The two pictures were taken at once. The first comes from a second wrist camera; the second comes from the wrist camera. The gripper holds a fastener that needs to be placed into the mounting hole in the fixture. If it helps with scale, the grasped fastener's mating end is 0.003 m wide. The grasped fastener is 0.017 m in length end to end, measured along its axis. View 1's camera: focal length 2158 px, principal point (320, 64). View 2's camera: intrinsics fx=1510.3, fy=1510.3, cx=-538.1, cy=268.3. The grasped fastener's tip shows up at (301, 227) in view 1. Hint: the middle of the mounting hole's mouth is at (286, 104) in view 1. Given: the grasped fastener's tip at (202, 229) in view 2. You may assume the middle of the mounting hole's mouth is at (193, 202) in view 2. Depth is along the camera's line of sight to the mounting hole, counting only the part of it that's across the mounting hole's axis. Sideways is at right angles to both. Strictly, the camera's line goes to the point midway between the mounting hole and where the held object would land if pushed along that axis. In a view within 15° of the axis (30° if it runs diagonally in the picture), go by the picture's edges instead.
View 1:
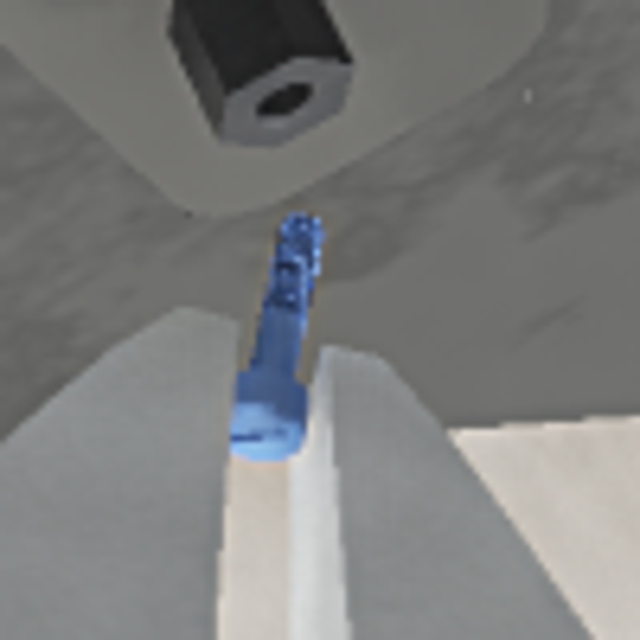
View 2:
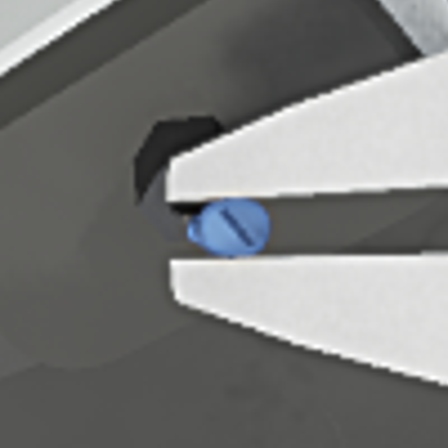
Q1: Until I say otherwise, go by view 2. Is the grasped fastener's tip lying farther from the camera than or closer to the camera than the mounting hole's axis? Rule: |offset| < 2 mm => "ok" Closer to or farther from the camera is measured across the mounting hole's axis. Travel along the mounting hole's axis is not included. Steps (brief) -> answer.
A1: View 2: leading end at (202, 229), mounting hole at (193, 202)
View 1: leading end at (301, 227), mounting hole at (286, 104)
Let g be the gap along the axis, d the offset away from view 2's camera, and s the offset to the right in view 2
s ≈ 0.5 mm
In view 2 it looks 2.8 mm out along the axis: 0.54 g + 0.84 d = 2.8
In view 1 it looks 7.9 mm out along the axis: 0.87 g + 0.17 d - 0.47 s = 7.9
Solving: g = 9.9 mm, d = -3.1 mm
Answer: closer

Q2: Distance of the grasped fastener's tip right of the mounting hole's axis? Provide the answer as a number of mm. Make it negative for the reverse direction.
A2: 0.5

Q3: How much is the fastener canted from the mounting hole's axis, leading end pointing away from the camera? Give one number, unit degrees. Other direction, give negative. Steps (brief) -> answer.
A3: Leading end at (202, 229)
10 mm back along its center line: (221, 228)
If it were straight, that would be at (210, 285)
The difference has a component of 45.7 px closer to the camera
At about 8.6 px/mm, that's 45.7 / 8.6 = 5.3 mm
Its rear end leans asin(5.3 / 10) = 32° that way, so its leading end points farther from the camera
Answer: 32

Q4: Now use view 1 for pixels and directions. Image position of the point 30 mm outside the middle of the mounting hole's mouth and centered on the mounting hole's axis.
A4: (467, 475)

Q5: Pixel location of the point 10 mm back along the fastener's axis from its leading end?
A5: (277, 343)

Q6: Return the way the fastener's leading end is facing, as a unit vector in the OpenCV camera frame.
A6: [0.15, -0.68, 0.72]

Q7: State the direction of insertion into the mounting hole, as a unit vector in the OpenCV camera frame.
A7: [-0.39, -0.77, 0.51]

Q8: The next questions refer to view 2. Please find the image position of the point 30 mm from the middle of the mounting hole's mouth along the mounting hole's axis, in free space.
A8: (216, 375)

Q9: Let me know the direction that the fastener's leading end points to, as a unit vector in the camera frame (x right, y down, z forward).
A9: [0.29, -0.02, 0.96]

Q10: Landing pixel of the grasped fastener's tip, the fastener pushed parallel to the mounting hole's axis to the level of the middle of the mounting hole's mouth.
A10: (195, 178)

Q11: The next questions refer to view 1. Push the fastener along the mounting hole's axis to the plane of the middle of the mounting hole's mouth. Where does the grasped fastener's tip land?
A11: (246, 111)

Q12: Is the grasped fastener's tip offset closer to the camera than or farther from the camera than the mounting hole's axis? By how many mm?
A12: 1.5 mm closer

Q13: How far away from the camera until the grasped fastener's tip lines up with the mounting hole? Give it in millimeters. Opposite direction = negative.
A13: 1.5
